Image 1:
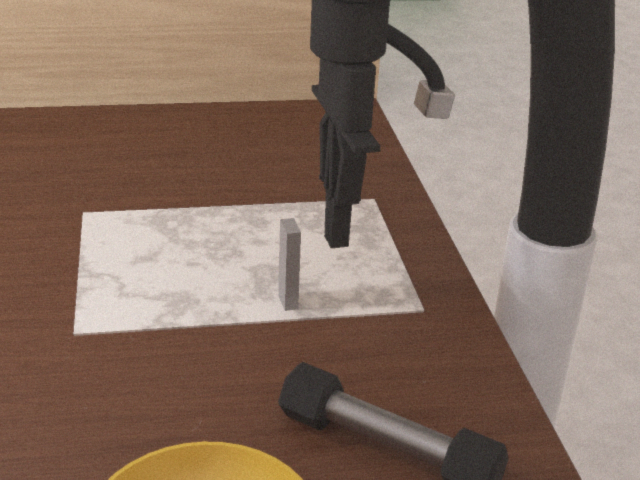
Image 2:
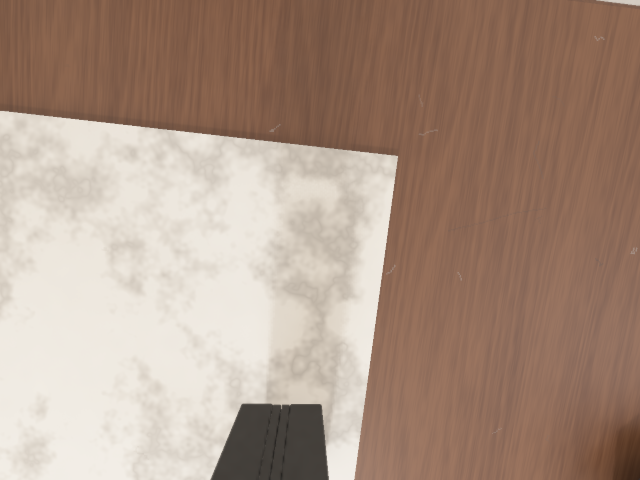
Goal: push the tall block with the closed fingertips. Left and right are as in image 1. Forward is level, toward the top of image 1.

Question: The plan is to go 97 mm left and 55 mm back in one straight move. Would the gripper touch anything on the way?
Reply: Yes.
